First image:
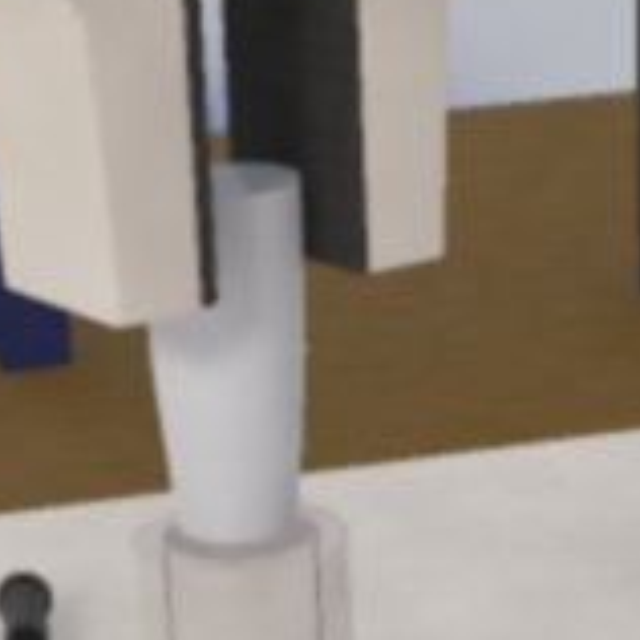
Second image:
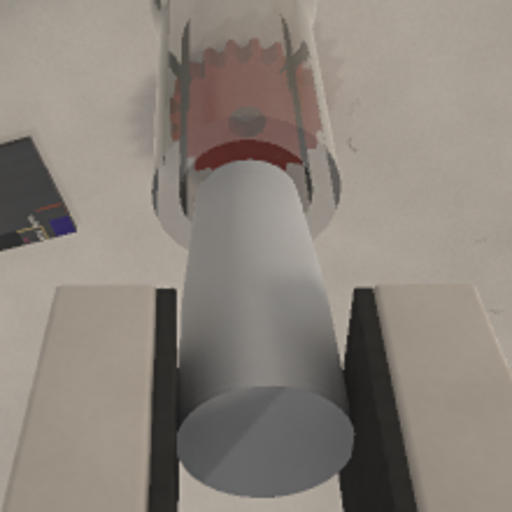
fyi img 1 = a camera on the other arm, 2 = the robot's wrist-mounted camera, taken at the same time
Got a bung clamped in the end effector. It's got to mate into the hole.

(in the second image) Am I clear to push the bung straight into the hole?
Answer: Yes. It's lined up and straight, so guide it straight in.
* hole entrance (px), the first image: (240, 533)
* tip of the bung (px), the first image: (238, 522)
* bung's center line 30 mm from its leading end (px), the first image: (221, 238)
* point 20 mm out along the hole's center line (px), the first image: (229, 347)
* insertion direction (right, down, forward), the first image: [0.04, 0.96, 0.28]
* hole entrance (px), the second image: (245, 194)
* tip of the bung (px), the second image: (246, 201)
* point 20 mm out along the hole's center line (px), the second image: (253, 311)
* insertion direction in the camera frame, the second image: [0.02, -0.65, 0.76]
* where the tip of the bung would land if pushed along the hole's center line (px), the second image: (246, 194)
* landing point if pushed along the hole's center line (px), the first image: (239, 533)
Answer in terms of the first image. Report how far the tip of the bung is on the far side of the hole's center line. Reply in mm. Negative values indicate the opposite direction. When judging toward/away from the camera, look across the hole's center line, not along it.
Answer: 0
